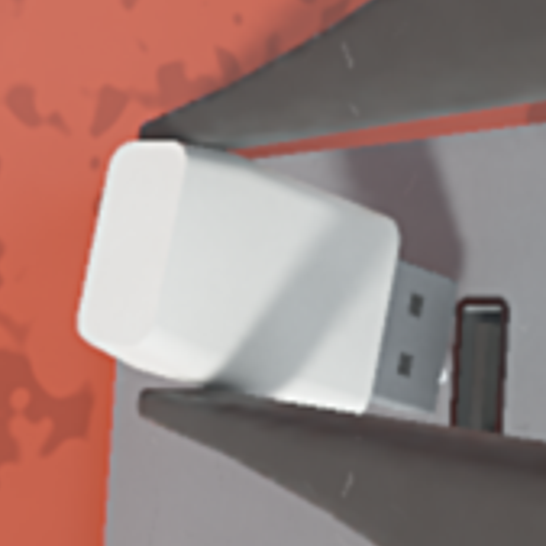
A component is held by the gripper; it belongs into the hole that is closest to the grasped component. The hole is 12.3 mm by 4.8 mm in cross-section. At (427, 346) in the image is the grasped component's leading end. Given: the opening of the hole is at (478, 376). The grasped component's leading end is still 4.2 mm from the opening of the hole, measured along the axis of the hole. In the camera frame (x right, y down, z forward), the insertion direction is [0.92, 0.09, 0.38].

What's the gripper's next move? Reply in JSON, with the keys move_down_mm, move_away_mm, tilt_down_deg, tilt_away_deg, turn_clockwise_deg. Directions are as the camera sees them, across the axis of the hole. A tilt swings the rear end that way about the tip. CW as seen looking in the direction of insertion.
{"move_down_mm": 2.2, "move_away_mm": -2.0, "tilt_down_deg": 9, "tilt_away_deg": 14, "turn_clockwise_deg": -1}
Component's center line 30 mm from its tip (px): (204, 268)
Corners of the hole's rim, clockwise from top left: (463, 307), (502, 307), (494, 447), (455, 443)
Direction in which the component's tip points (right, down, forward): [0.78, 0.23, 0.58]
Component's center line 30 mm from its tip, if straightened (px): (137, 321)
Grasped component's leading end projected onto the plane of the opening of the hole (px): (464, 350)
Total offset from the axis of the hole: 3.0 mm
